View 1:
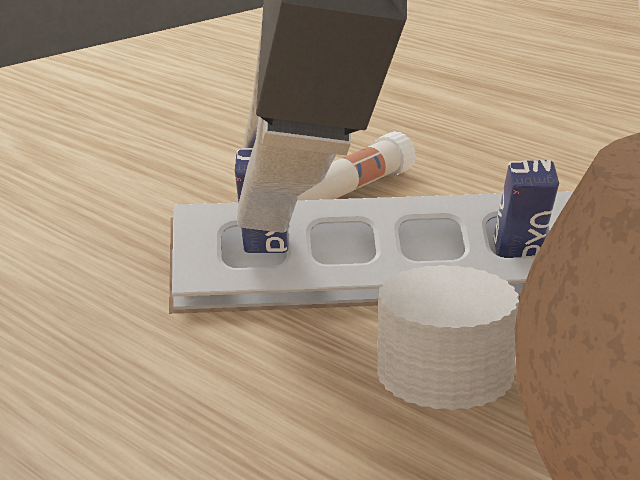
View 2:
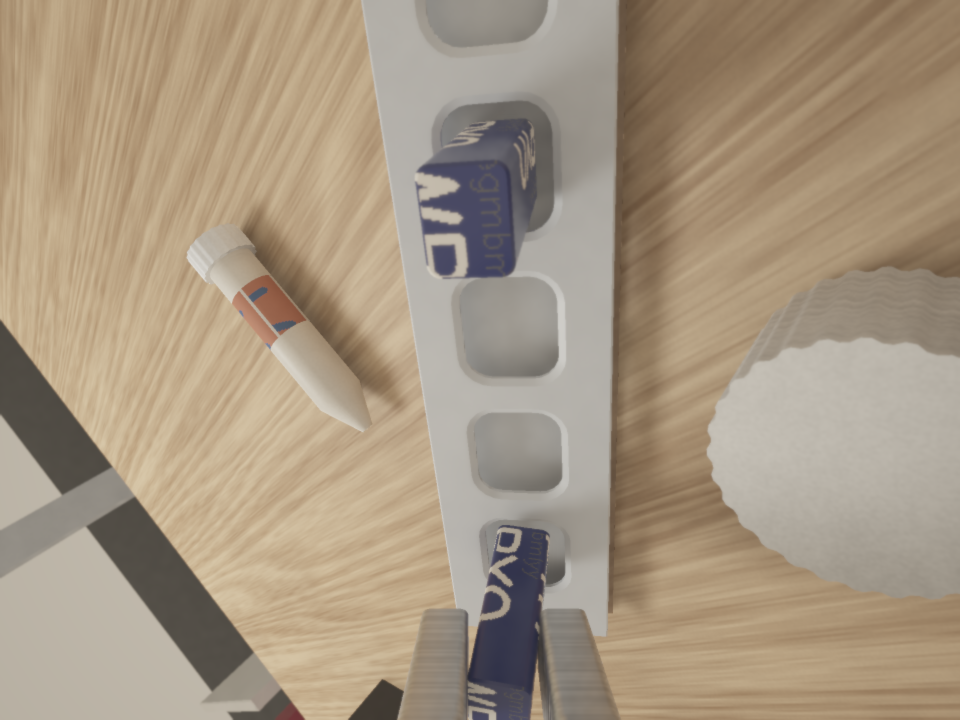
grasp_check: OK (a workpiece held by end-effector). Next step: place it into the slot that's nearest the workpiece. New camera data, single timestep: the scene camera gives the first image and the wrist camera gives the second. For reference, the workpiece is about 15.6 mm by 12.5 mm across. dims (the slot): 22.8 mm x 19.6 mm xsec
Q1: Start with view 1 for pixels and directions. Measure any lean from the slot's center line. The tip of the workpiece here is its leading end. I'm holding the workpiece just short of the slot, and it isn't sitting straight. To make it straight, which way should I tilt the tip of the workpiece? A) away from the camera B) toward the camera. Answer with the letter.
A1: A

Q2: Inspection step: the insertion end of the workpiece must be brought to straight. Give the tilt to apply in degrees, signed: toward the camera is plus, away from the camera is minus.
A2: -2°

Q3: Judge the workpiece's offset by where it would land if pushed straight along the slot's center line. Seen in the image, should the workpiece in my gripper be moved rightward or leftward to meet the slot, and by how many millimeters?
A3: Leftward, 5 mm

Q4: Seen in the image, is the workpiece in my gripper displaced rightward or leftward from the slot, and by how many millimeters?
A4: Rightward, 5 mm

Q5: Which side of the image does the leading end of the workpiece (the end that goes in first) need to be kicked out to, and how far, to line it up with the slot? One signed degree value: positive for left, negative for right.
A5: 3°

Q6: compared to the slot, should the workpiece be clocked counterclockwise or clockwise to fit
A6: counterclockwise

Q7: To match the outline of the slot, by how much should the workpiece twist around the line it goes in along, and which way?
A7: Anticlockwise, 5°.
